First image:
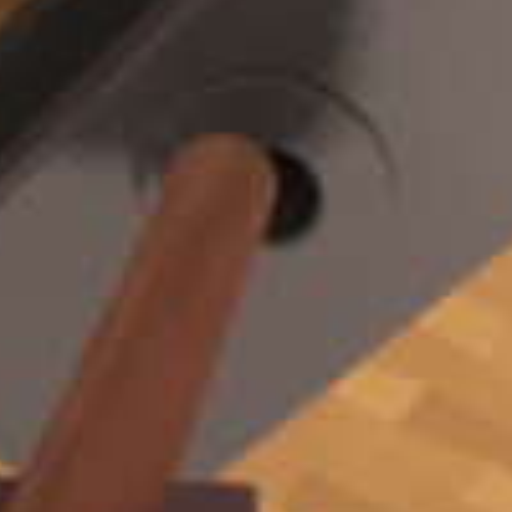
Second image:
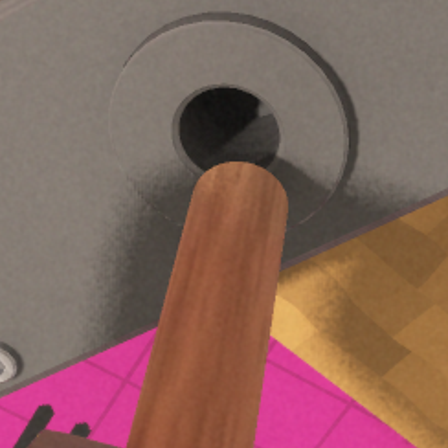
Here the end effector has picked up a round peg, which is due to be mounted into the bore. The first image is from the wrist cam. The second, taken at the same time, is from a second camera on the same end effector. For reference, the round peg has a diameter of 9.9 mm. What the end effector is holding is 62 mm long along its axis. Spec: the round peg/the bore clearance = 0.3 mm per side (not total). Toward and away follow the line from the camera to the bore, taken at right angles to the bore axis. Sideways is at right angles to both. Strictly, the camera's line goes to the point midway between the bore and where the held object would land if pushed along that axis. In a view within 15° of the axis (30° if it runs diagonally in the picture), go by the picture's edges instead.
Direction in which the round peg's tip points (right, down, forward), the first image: [0.09, -0.54, 0.83]
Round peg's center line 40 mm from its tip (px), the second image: (193, 434)
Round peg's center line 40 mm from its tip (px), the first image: (125, 419)
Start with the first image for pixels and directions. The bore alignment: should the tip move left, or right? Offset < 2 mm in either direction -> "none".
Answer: Right
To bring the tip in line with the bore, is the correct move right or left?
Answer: Right
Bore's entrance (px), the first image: (265, 199)
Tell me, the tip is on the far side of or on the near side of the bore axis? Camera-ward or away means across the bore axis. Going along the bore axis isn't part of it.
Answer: Near side
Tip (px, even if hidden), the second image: (241, 198)
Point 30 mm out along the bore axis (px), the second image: (178, 285)
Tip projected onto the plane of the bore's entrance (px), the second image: (246, 181)
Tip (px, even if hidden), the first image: (227, 176)
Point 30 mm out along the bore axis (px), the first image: (219, 367)
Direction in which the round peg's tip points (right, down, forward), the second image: [-0.04, -0.57, 0.82]
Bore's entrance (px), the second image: (228, 137)
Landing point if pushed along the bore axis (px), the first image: (233, 157)
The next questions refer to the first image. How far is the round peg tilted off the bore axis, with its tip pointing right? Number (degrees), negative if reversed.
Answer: 2
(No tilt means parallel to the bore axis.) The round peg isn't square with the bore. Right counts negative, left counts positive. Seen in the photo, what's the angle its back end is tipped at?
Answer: 2°
